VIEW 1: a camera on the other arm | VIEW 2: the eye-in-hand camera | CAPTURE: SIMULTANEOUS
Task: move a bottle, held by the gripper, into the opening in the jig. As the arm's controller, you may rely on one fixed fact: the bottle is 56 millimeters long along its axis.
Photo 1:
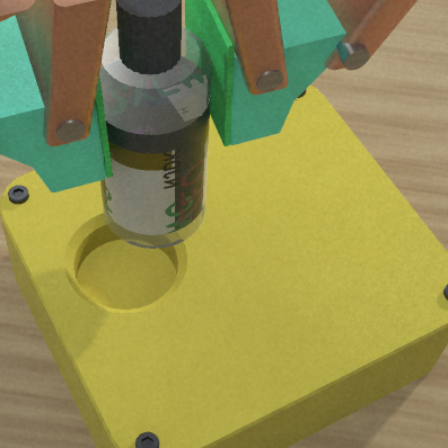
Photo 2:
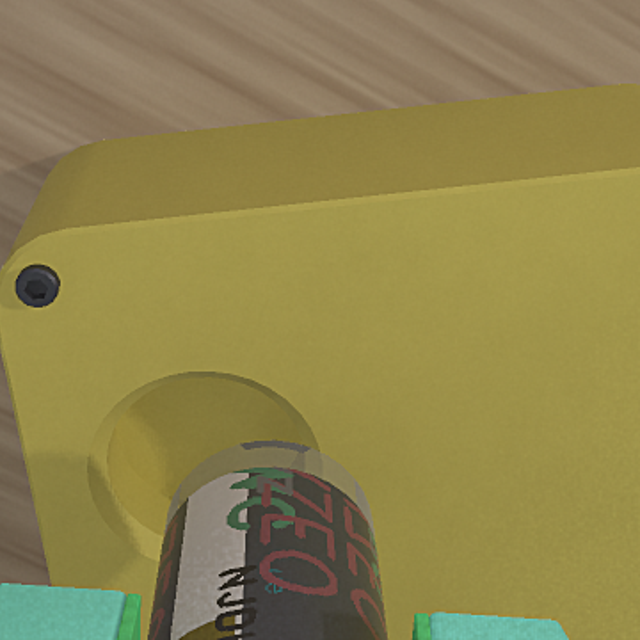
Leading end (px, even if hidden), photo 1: (154, 213)
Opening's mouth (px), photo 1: (126, 259)
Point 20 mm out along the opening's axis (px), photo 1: (123, 204)
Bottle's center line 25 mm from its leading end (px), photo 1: (152, 130)
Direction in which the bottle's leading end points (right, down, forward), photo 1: [-0.04, 0.61, 0.79]
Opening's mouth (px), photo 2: (205, 474)
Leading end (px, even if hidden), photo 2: (269, 519)
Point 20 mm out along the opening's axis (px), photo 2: (192, 607)
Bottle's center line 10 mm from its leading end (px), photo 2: (268, 586)
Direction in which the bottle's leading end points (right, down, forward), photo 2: [-0.01, -0.27, 0.96]
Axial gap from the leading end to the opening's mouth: 10.5 mm
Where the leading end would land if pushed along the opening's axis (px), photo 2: (270, 456)
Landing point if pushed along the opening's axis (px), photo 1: (154, 240)
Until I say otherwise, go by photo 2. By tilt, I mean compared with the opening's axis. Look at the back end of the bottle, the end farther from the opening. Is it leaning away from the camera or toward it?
Toward it
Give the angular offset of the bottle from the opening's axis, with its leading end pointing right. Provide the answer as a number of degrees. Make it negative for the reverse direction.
0
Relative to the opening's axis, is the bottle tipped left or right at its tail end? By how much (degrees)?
0°
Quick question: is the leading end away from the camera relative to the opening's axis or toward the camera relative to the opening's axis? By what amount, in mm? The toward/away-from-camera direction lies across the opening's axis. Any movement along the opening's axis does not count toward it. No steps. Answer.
2.6 mm toward
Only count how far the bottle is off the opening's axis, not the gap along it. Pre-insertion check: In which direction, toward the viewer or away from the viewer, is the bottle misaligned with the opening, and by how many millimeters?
Toward the viewer, 2.6 mm
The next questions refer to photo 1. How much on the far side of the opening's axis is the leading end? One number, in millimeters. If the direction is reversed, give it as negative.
4.4
